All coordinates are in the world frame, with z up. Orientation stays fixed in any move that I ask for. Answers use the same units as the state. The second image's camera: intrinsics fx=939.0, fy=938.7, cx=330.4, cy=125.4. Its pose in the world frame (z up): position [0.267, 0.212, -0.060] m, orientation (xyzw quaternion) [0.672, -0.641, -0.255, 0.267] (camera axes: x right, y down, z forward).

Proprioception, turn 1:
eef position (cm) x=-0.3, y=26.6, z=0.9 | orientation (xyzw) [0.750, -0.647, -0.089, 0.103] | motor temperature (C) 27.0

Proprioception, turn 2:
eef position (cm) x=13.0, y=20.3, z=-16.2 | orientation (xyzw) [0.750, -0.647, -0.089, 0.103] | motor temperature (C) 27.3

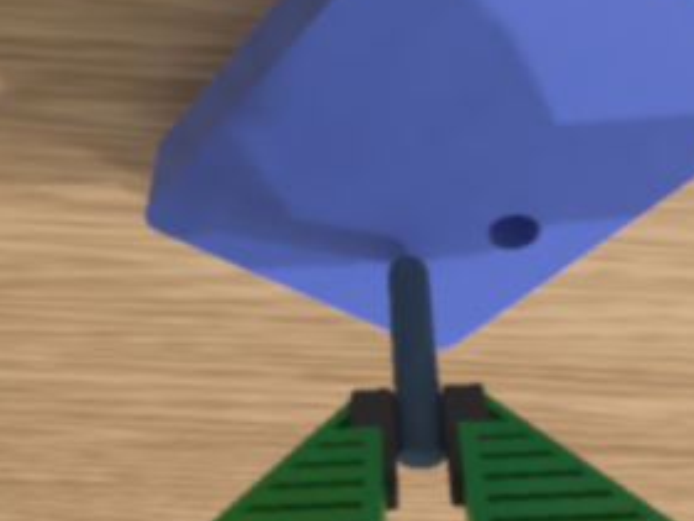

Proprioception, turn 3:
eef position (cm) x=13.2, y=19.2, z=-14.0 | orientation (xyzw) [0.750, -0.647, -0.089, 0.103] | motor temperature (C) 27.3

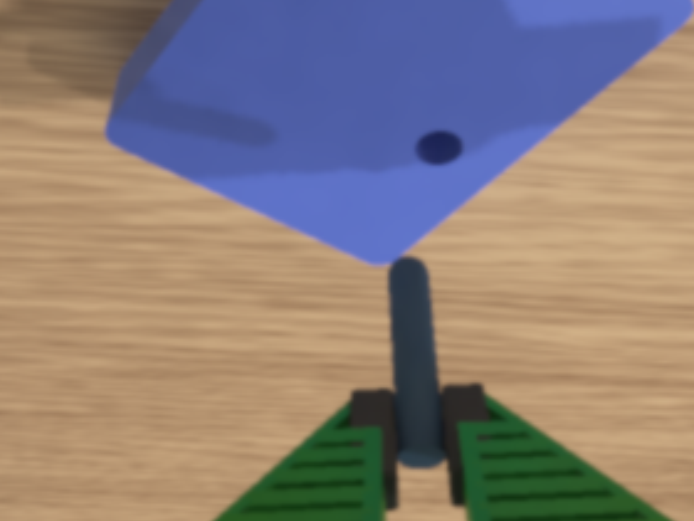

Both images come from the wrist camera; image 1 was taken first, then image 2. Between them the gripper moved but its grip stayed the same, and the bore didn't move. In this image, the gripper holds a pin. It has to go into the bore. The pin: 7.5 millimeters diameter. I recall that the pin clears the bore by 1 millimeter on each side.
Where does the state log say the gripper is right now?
x=13.2, y=19.2, z=-14.0
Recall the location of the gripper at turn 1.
x=-0.3, y=26.6, z=0.9
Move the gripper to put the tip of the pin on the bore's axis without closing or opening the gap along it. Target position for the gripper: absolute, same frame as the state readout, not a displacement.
x=13.7, y=18.5, z=-14.0
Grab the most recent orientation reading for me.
[0.750, -0.647, -0.089, 0.103]
